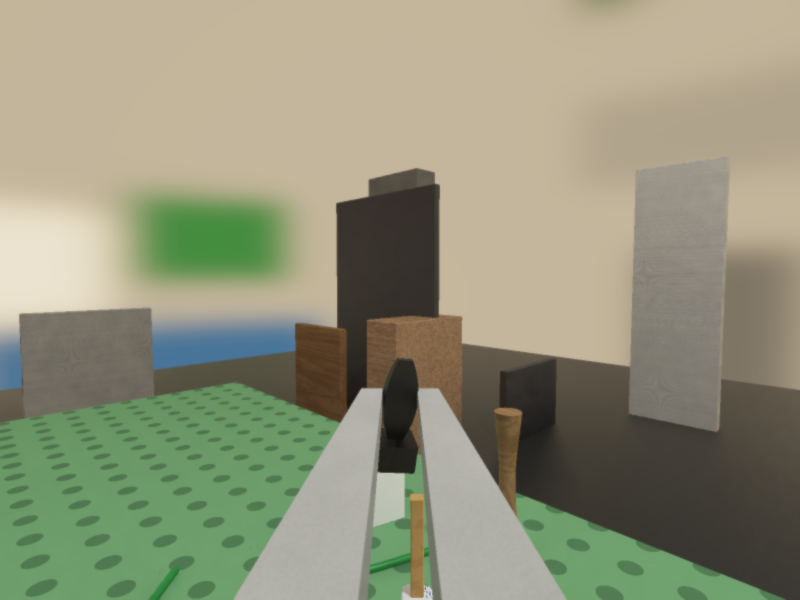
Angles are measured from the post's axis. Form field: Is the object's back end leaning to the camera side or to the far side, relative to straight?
The back end leans 5° to the camera side.

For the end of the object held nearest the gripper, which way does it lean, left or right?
right

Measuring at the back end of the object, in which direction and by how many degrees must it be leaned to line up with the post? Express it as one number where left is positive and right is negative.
+8°

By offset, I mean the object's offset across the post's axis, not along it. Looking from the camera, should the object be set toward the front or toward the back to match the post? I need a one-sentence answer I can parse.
It should be set toward the back.

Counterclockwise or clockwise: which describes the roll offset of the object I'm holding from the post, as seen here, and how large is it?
Counterclockwise, 10°.

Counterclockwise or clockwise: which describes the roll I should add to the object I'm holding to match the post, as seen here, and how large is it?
Clockwise, 10°.

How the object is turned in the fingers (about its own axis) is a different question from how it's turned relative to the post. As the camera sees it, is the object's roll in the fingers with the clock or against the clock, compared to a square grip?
against the clock

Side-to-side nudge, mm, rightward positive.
10 mm

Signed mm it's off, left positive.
10 mm
